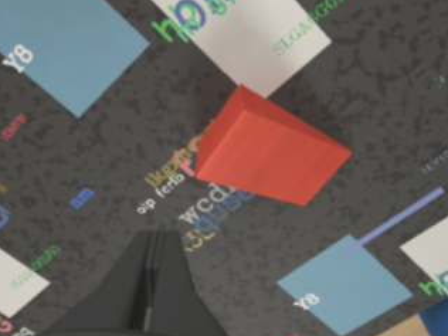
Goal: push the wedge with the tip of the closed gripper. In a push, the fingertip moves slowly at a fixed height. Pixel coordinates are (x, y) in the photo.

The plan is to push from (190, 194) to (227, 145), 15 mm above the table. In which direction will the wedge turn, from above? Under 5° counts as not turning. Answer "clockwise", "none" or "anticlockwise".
clockwise
